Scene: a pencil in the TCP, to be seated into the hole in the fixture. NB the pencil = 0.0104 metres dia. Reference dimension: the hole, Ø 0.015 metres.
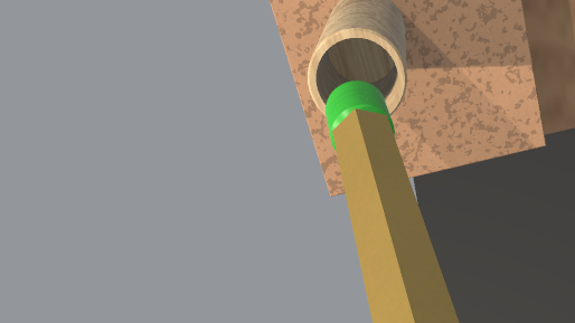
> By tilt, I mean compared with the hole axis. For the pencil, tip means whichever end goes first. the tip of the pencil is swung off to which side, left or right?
left

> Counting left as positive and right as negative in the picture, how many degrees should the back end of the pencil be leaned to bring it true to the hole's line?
9°

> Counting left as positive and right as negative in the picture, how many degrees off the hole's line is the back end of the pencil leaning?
-9°

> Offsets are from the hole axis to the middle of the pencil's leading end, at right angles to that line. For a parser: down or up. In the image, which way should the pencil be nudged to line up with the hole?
up

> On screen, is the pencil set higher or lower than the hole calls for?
lower

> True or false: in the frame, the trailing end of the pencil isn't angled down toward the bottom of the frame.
False

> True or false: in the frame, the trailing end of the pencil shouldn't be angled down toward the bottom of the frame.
True

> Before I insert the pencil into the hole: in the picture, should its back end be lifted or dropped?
Lifted
